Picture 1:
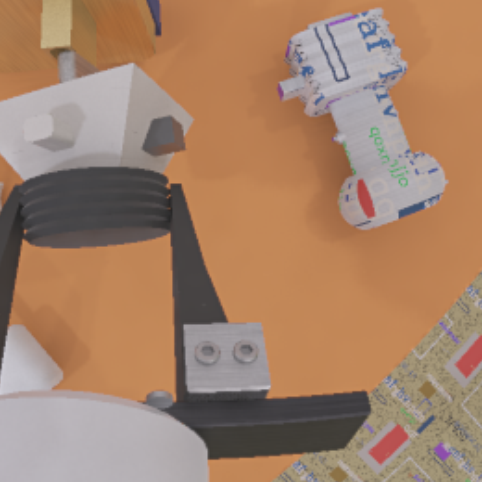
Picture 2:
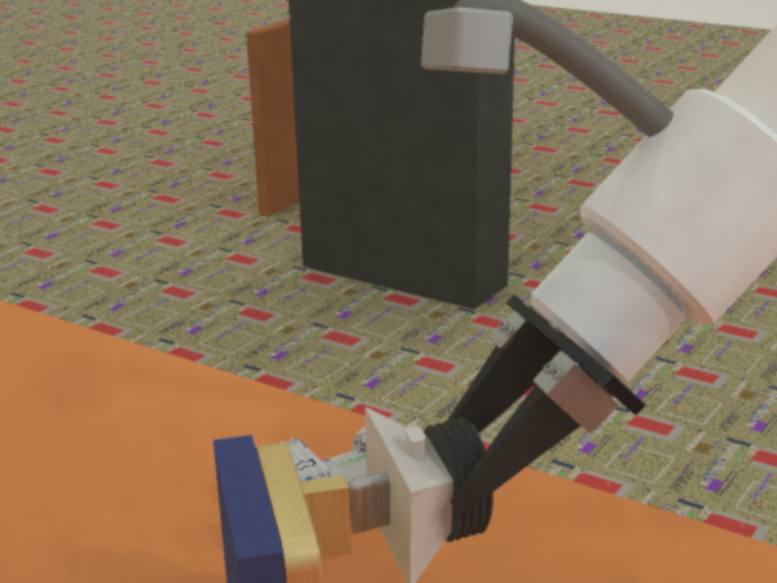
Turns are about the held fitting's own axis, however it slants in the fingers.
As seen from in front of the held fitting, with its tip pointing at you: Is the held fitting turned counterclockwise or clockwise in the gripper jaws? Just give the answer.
Clockwise
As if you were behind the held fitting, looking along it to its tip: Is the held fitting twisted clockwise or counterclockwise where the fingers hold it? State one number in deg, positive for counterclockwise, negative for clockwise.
21
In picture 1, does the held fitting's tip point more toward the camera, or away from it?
Away
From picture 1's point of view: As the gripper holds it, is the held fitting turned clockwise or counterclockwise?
Counterclockwise
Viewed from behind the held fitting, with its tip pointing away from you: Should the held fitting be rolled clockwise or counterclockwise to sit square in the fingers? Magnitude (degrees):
21 degrees clockwise
